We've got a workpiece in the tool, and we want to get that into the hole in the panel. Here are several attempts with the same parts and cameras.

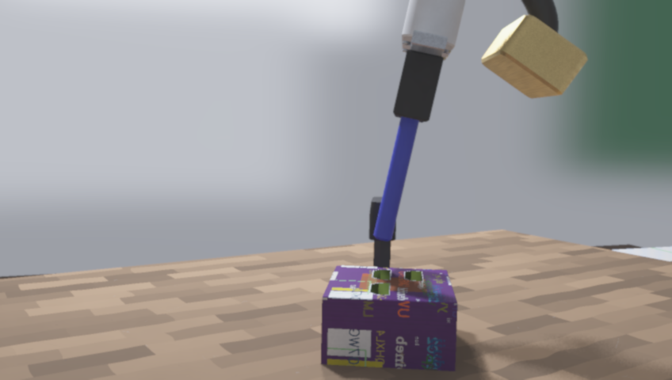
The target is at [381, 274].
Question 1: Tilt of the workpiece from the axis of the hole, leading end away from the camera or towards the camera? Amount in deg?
0 degrees

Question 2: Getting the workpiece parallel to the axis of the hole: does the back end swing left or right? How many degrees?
0 degrees
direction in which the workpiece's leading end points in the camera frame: [-0.02, 1.00, 0.09]
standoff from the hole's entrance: 6.1 mm

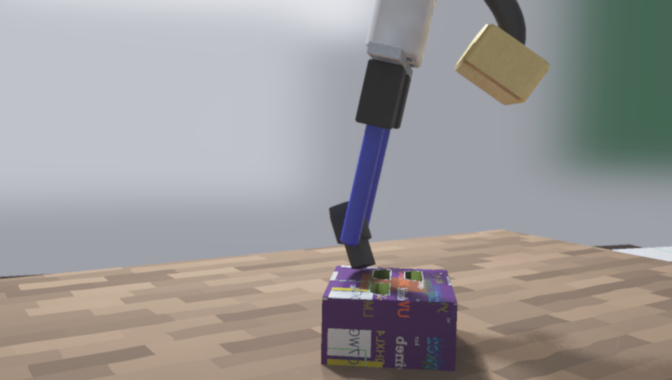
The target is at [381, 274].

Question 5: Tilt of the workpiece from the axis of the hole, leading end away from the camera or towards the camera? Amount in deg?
17 degrees towards

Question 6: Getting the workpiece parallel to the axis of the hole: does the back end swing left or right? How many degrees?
19 degrees right
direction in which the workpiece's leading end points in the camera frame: [0.29, 0.94, -0.21]
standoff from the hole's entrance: 3.7 mm

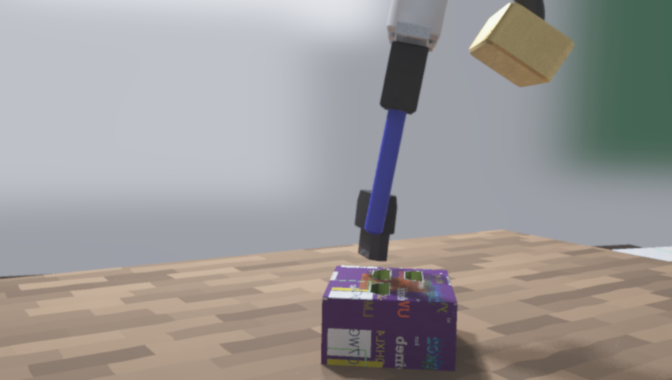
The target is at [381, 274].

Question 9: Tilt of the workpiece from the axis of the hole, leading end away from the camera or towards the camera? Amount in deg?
1 degree towards

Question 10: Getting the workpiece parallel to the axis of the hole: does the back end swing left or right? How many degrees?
5 degrees left
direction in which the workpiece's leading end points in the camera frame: [-0.11, 0.99, 0.08]
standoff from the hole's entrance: 9.9 mm

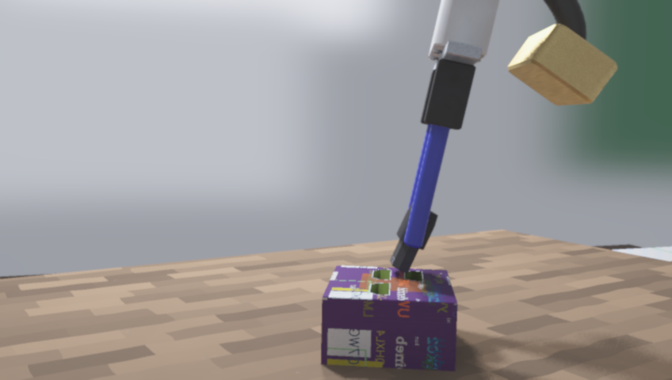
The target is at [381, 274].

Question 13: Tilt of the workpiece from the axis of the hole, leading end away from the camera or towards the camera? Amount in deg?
4 degrees towards

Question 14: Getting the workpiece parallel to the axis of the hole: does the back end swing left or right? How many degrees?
23 degrees left
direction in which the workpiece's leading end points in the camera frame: [-0.42, 0.91, 0.04]
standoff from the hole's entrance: 4.1 mm

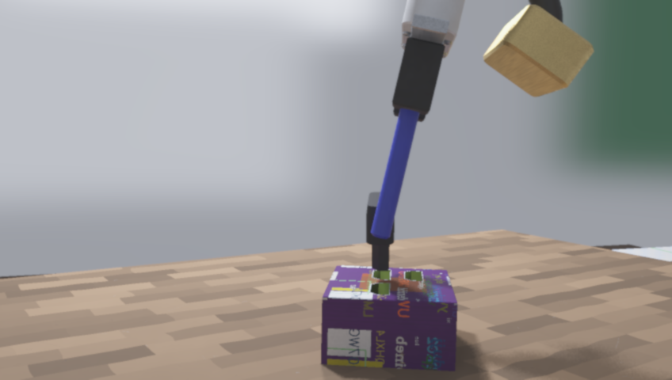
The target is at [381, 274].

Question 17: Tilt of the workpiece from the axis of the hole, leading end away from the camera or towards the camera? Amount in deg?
10 degrees away

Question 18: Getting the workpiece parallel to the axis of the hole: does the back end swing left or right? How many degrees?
2 degrees right
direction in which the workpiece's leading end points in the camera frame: [0.02, 0.97, 0.26]
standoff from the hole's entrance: 8.8 mm

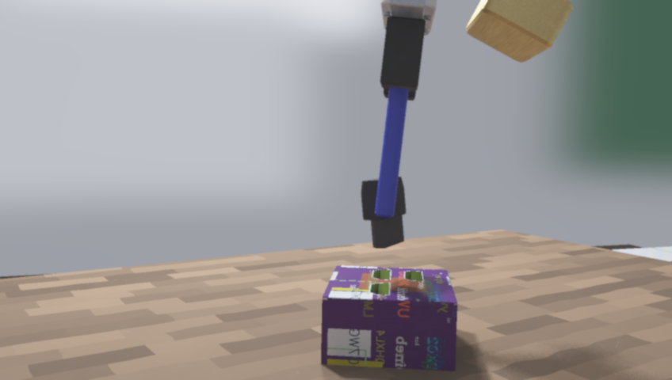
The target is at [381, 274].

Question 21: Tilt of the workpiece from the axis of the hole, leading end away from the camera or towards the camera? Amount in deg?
2 degrees towards

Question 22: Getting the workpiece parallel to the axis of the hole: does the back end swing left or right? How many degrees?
6 degrees right
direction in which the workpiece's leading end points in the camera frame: [0.08, 1.00, 0.04]
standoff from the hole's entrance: 18.4 mm

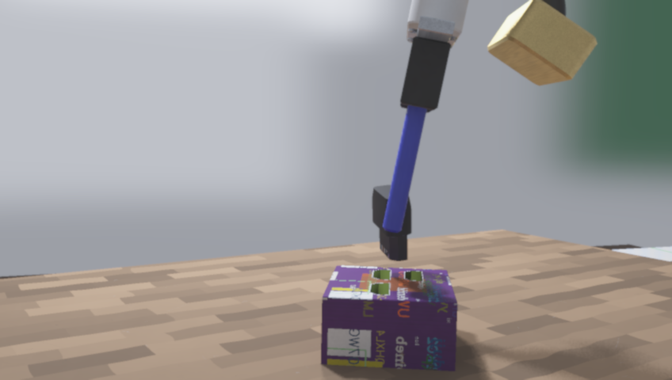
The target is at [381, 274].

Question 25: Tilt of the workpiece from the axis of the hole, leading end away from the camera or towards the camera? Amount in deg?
11 degrees away

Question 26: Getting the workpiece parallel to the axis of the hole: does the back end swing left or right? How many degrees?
3 degrees right
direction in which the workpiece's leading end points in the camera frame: [0.04, 0.96, 0.27]
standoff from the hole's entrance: 11.7 mm
